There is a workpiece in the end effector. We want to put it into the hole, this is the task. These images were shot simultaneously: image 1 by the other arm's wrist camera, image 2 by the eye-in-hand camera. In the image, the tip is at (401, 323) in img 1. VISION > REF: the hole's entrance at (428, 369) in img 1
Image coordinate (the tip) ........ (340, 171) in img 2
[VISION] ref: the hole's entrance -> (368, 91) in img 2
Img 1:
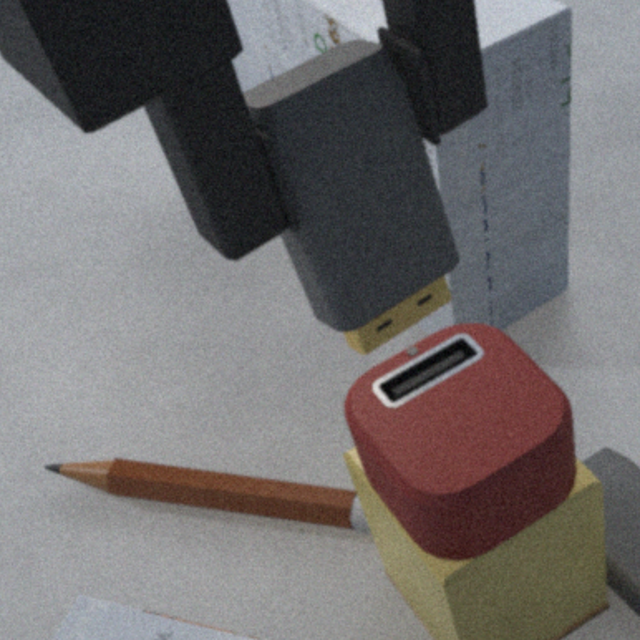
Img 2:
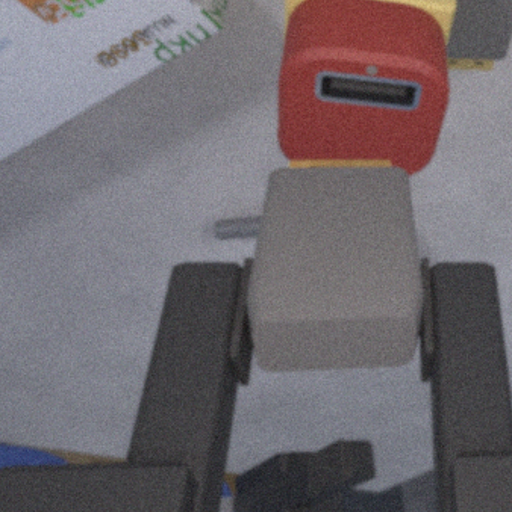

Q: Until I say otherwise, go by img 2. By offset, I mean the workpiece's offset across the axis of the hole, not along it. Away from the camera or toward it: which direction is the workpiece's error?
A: Away from the camera.
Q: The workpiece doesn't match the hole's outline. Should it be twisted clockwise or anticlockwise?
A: clockwise
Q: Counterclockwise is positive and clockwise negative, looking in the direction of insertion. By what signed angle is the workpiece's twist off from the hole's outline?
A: +7°
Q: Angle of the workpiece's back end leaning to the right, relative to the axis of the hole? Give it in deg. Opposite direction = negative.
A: +1
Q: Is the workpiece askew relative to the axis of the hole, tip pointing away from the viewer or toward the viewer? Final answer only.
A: Away
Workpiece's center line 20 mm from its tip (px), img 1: (361, 214)
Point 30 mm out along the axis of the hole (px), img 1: (399, 244)
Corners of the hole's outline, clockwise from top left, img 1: (376, 385), (462, 336), (479, 354), (392, 404)
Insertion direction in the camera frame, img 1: [0.10, 0.61, 0.78]
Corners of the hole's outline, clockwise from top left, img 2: (321, 74), (417, 86), (412, 106), (320, 96)
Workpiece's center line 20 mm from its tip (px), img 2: (339, 239)
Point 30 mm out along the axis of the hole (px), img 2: (365, 209)
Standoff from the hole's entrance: 18.4 mm
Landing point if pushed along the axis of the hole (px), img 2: (344, 103)
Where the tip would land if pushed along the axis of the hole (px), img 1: (419, 395)
